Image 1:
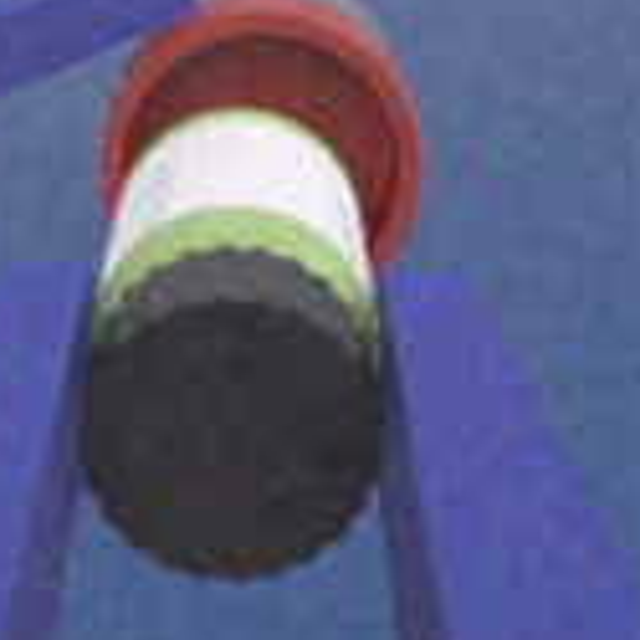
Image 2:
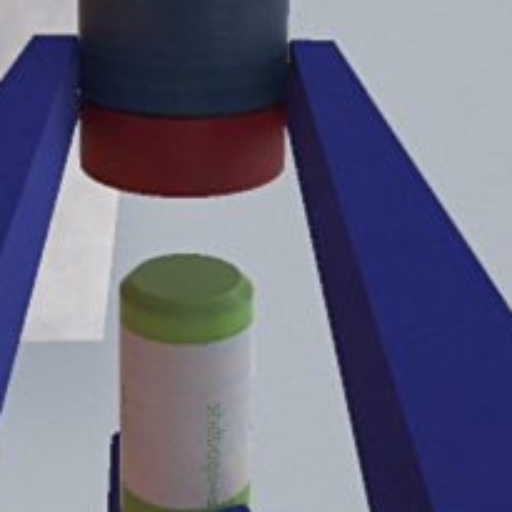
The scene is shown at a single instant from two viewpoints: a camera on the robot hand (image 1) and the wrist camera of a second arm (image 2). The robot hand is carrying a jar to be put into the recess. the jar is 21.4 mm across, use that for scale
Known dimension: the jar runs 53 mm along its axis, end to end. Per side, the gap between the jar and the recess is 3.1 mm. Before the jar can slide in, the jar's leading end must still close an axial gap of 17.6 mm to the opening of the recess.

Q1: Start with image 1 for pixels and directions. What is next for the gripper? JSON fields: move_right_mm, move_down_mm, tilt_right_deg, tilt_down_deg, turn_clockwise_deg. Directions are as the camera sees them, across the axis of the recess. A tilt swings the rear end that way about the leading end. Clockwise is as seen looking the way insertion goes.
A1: {"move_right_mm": 2.1, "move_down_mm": 0.0, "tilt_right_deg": 0, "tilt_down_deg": 0, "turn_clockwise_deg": 0}
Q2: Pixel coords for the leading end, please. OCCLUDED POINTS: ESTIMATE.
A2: (238, 220)
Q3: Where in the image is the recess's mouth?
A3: (260, 171)
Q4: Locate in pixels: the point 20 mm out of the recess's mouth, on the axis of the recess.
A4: (261, 228)
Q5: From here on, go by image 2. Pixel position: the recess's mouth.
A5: (182, 163)
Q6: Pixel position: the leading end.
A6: (186, 275)
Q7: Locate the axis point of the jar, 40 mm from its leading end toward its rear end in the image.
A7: (185, 504)
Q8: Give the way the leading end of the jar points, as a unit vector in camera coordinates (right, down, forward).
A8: [0.00, -0.98, -0.18]
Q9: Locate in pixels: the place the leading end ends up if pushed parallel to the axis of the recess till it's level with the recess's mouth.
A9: (187, 167)
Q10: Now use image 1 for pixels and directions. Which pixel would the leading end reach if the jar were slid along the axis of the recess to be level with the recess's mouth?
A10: (239, 170)
